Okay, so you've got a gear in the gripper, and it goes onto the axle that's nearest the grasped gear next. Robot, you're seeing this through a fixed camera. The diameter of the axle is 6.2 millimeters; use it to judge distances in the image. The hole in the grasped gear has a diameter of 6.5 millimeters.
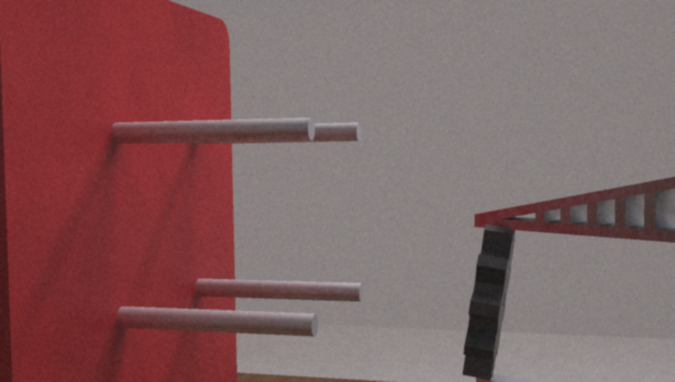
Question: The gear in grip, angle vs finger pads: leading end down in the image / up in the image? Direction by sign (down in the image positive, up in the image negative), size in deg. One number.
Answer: -9
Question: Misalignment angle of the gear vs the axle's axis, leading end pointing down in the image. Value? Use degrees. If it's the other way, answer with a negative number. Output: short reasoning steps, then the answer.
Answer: Leading end at [476, 296]
10 mm back along its center line: [507, 302]
If it were straight, that would be at [508, 297]
The difference has a component of 4.6 px down in the image
At about 3.15 px/mm, that's 4.6 / 3.15 = 1.5 mm
Its tail end leans asin(1.5 / 10) = 9° that way, so its leading end points up in the image
So: -9
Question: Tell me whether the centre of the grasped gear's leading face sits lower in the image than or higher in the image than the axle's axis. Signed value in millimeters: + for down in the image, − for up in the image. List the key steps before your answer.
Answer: Leading end at [476, 296], axle at [361, 292]
Gap along the axis ≈ 38.5 mm
Pushed straight on, it lands at [360, 293]
Its miss has a component of 0.6 px down in the image
Scale that way ≈ 3.01 px/mm
Offset = 0.6 / 3.01 = 0.2 mm
So: 0.2
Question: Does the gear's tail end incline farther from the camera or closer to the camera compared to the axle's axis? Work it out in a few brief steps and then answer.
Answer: If it were straight, the gear would be seen about 84° from end-on
It's seen about 86° from end-on
Its tail end leans 86 - 84 = 2° farther from the camera, so its leading end points closer to the camera
So: farther
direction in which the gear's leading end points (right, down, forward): [-0.96, -0.15, 0.24]
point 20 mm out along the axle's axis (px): [420, 294]
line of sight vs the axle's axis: 76 degrees
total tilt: 9 degrees
